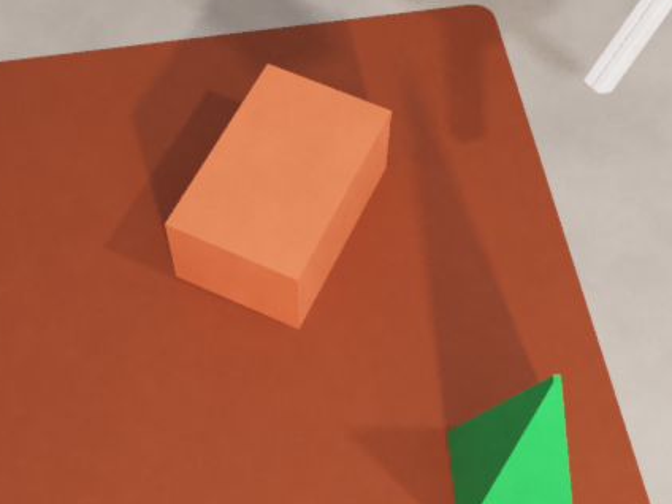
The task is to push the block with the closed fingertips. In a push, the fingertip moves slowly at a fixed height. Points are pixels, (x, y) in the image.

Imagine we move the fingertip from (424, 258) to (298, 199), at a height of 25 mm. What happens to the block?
It slides along with almost no turn.

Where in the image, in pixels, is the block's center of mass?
(282, 194)

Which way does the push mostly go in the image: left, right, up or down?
left
